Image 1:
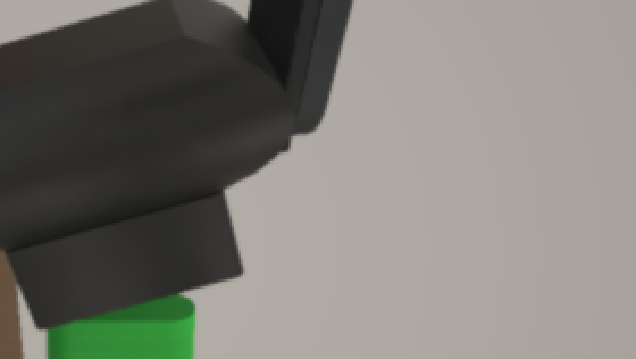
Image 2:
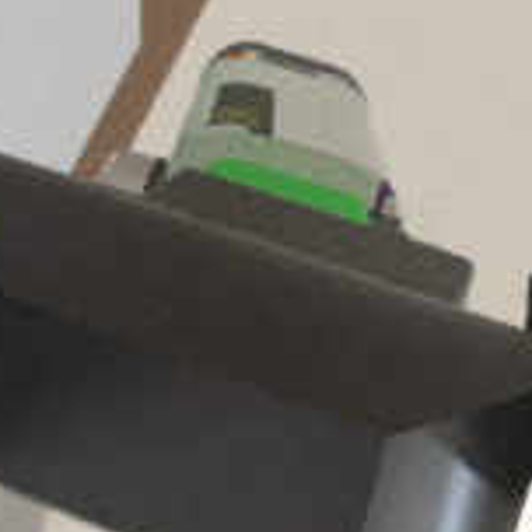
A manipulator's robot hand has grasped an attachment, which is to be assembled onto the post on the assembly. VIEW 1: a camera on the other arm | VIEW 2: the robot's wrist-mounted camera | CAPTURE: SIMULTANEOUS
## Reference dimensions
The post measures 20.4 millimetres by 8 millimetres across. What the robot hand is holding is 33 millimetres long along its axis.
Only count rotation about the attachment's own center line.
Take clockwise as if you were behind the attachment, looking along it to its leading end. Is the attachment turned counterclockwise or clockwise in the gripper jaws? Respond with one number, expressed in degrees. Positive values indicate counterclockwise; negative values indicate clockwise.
-12.6
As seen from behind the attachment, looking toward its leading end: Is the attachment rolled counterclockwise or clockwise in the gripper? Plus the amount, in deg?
Clockwise, 12.6°
